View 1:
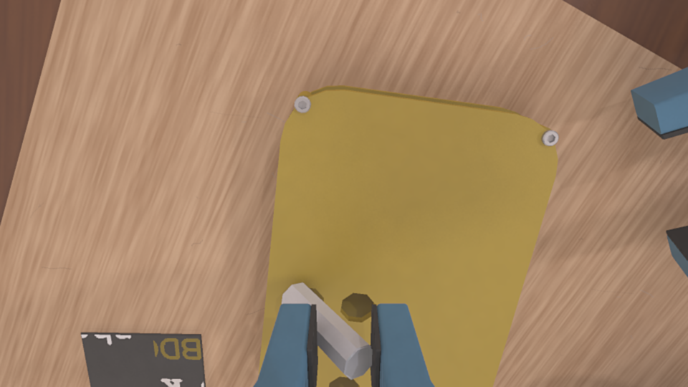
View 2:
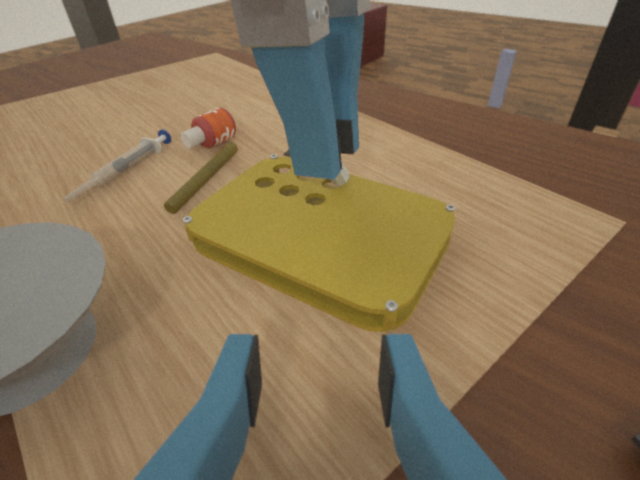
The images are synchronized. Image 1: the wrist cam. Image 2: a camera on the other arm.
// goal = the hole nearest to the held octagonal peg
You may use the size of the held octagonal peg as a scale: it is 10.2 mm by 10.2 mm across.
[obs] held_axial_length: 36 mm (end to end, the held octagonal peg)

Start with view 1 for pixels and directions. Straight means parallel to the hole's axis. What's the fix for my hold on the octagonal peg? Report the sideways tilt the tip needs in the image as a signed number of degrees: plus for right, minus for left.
34.5°
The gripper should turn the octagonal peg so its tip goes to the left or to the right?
So the tip goes to the right.
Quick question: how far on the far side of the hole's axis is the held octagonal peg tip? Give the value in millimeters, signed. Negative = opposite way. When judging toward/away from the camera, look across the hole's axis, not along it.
-3
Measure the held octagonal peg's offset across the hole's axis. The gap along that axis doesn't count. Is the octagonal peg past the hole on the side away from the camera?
No
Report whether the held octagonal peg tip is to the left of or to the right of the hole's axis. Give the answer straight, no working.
left
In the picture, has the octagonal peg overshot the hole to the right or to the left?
It has overshot to the left.
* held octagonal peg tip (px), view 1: (295, 296)
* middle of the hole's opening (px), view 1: (306, 302)
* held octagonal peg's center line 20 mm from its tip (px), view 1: (328, 330)
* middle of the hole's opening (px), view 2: (331, 183)
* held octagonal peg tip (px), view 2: (340, 177)
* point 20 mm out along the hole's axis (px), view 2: (331, 152)
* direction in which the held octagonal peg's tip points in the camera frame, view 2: [0.31, 0.30, 0.90]
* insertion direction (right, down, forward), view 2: [0.03, 0.76, 0.65]
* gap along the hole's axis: 3 mm
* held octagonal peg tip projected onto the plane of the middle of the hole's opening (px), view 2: (340, 181)
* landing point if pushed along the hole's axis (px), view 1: (295, 292)
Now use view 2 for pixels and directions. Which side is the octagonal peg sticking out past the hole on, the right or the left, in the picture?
right
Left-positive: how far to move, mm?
5 mm
